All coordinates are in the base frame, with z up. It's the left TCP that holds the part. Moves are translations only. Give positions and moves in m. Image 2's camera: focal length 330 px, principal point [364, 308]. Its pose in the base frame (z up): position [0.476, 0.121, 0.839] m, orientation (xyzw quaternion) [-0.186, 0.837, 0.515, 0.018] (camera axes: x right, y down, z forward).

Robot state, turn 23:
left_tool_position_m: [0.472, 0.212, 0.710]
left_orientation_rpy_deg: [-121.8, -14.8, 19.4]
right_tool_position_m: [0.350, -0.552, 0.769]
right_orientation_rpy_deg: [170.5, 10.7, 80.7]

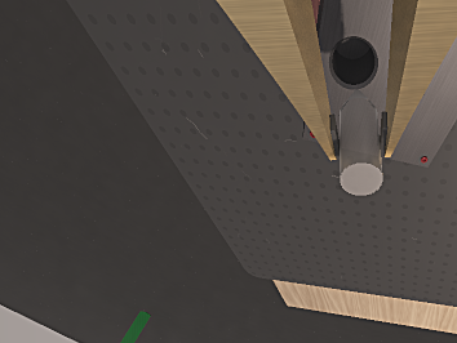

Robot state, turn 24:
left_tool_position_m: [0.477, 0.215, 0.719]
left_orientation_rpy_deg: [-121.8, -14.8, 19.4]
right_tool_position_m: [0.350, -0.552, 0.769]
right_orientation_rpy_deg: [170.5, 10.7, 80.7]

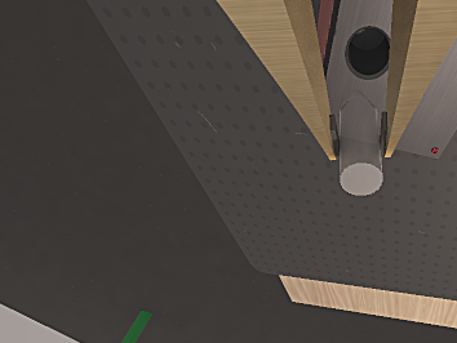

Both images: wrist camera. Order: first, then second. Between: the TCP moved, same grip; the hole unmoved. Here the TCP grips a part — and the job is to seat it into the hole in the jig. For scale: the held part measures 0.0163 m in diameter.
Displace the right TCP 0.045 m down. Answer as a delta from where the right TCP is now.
[0.000, 0.000, -0.045]

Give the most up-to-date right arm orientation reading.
[170.5, 10.7, 80.7]
